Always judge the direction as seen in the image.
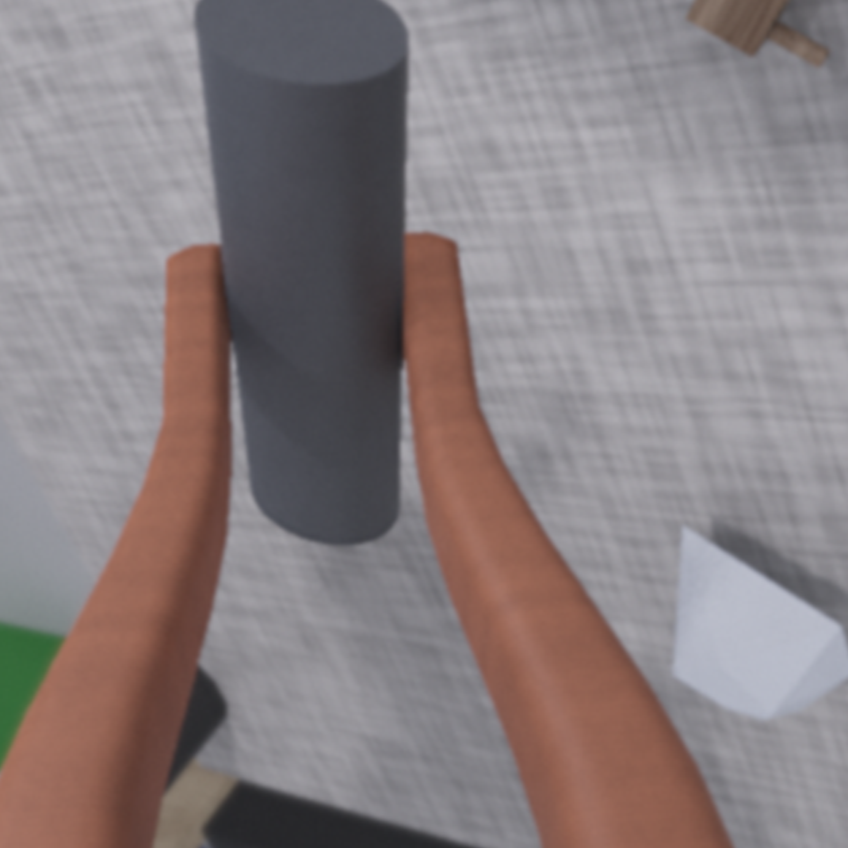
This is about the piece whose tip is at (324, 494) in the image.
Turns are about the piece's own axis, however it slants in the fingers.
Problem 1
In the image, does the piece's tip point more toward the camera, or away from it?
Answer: Away
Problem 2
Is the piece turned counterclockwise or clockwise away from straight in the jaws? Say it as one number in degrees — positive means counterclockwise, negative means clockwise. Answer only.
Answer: -25.9
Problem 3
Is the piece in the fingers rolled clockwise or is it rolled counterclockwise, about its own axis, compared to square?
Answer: Clockwise
